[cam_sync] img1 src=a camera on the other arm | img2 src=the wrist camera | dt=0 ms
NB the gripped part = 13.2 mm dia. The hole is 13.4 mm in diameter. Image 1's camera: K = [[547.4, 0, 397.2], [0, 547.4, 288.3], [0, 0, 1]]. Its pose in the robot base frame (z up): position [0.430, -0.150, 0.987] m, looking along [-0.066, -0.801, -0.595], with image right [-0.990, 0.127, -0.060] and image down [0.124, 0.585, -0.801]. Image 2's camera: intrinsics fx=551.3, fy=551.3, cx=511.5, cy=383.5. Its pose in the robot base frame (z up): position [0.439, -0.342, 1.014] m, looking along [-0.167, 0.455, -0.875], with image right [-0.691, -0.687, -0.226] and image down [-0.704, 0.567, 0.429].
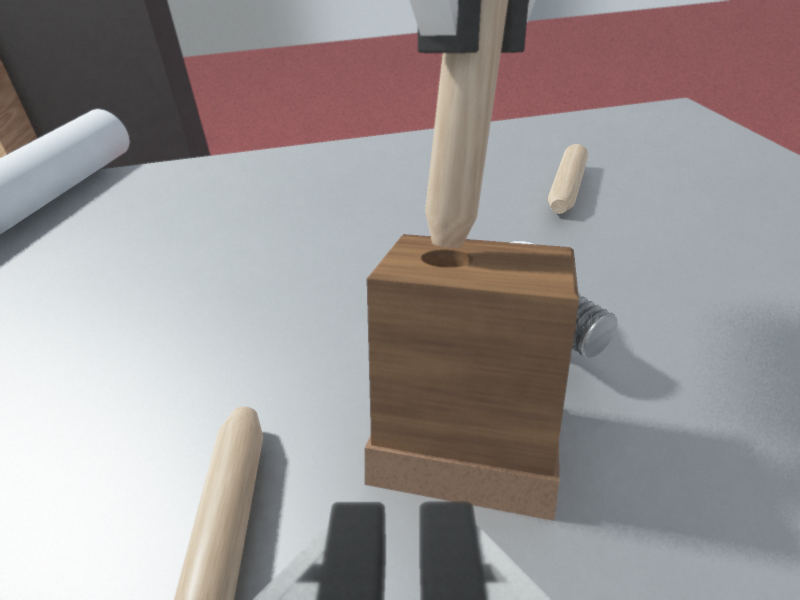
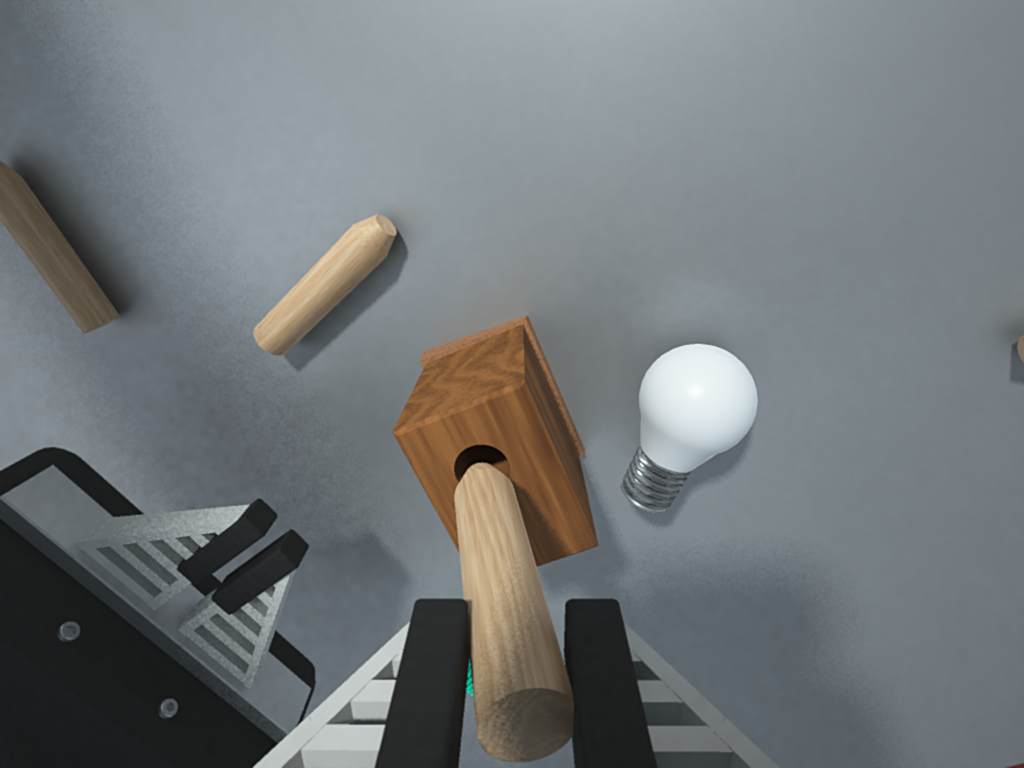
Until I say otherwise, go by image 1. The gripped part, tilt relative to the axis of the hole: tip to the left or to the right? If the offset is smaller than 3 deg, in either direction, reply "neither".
Left
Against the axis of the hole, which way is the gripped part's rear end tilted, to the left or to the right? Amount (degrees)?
Right, 5 deg
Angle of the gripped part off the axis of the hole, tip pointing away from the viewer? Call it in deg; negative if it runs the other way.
-8
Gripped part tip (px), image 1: [447, 244]
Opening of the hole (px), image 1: [446, 258]
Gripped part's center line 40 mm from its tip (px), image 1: [468, 77]
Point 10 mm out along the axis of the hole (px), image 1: [448, 220]
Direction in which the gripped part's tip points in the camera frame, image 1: [-0.10, 0.95, 0.28]
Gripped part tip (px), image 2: [481, 477]
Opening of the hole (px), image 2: [481, 469]
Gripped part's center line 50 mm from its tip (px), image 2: [514, 649]
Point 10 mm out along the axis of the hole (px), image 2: [479, 492]
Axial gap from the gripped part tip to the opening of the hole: 4 mm
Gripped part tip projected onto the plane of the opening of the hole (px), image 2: [482, 469]
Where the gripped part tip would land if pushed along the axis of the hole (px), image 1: [446, 258]
